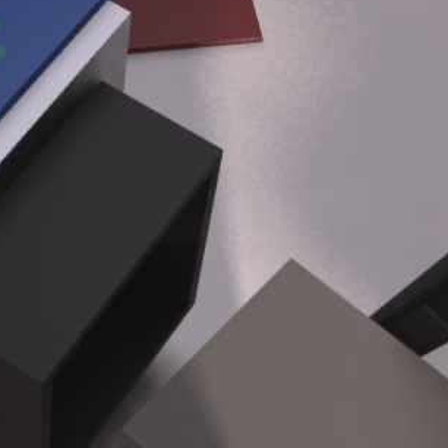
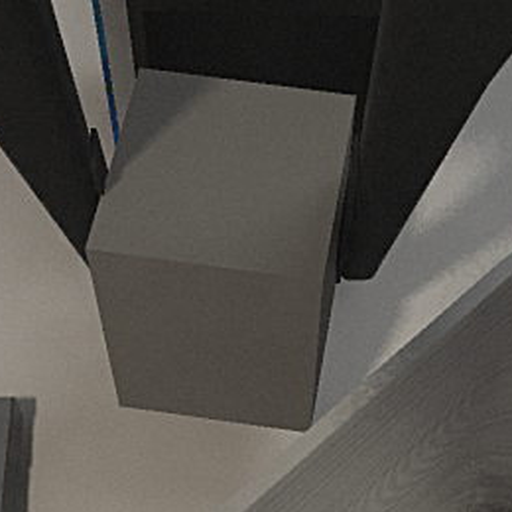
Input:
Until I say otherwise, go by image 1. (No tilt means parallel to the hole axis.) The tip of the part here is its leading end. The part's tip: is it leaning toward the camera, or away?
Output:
away
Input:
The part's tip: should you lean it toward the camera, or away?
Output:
toward
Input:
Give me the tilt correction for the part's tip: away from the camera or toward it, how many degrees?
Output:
Toward the camera, 4°
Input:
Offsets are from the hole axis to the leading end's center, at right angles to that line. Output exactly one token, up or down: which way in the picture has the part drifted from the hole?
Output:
down
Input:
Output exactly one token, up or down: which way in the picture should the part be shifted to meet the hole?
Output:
up
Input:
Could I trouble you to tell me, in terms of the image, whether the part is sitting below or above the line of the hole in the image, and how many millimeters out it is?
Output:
Below, 2.0 mm
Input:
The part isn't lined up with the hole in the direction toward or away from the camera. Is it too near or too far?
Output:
Too near
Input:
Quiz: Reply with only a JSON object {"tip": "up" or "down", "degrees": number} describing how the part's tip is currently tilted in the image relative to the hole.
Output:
{"tip": "up", "degrees": 8}
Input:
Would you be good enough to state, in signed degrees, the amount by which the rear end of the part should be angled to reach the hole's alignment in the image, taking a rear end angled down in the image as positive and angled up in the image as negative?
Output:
-8°
